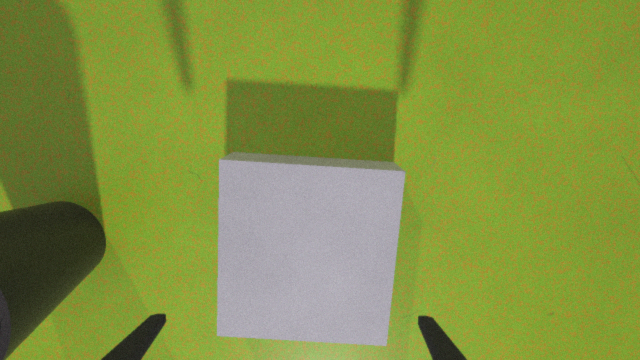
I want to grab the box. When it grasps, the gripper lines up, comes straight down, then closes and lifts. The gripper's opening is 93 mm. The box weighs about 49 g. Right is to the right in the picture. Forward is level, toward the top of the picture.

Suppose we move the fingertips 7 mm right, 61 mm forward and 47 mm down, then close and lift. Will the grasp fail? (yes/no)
yes
